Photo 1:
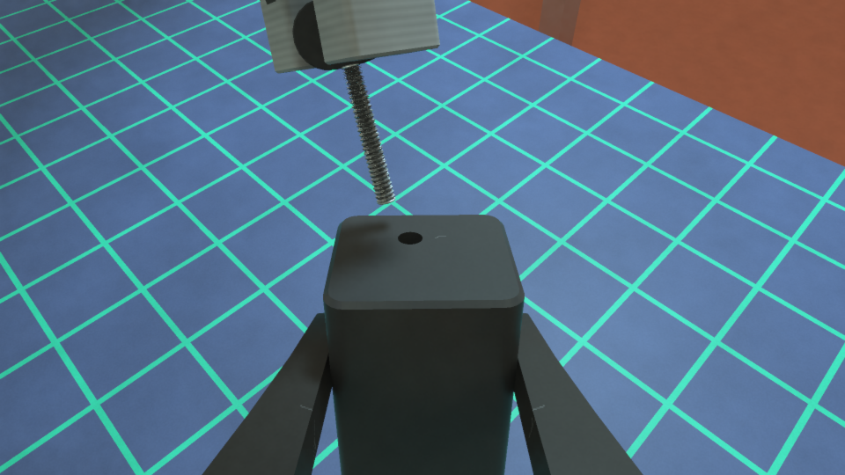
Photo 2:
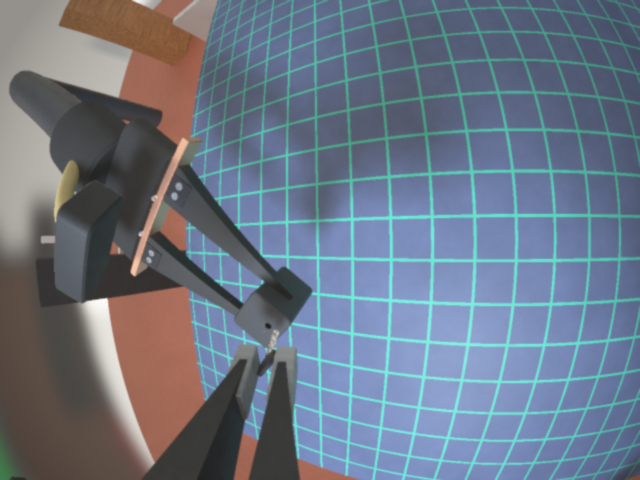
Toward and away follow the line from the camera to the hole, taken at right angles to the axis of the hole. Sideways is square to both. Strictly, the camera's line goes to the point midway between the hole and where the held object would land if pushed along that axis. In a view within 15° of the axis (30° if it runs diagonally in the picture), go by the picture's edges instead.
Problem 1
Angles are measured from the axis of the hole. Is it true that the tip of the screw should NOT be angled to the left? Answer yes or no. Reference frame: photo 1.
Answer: no
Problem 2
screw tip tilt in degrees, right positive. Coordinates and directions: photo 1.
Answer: 13
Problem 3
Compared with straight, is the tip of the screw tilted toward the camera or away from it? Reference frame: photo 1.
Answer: The tip is tilted 10° toward the camera.
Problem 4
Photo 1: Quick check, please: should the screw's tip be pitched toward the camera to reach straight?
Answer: No
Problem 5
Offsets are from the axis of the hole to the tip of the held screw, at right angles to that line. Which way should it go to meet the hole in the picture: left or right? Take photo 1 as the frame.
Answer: Right
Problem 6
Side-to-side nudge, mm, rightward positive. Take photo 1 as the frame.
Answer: 5 mm
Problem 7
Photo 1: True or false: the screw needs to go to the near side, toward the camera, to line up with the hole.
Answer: True
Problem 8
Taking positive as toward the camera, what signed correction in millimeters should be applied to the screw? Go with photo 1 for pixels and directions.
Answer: +6 mm
